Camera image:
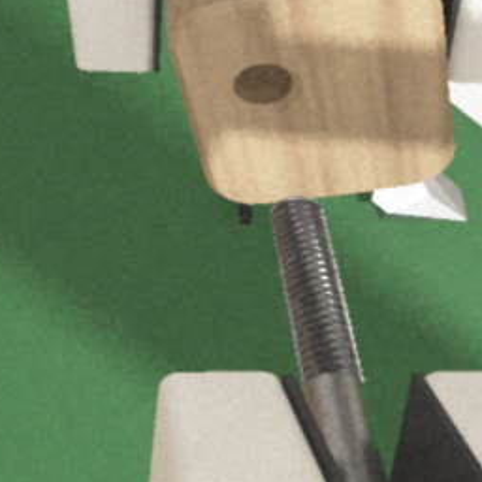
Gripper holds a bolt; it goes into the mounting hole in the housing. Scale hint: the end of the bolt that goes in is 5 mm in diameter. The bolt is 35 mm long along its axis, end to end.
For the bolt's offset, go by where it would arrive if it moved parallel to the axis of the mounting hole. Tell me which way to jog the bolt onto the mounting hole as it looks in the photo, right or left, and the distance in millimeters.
Left, 1 millimeter
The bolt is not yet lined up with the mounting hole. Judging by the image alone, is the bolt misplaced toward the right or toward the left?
Toward the right
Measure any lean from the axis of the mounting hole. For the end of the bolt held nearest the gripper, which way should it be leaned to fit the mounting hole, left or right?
left
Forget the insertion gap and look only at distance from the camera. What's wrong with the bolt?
Too close to the camera.
